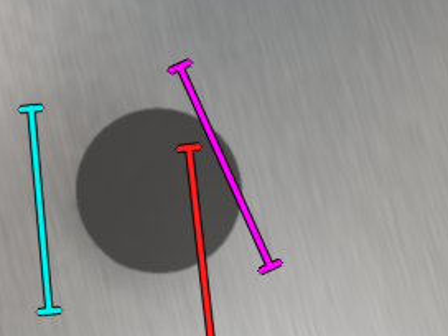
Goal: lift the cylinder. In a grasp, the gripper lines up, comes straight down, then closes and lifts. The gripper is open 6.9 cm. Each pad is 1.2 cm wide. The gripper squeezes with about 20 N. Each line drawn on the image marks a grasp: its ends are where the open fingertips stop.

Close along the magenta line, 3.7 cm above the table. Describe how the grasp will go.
A finger catches its edge, and pushes it aside.
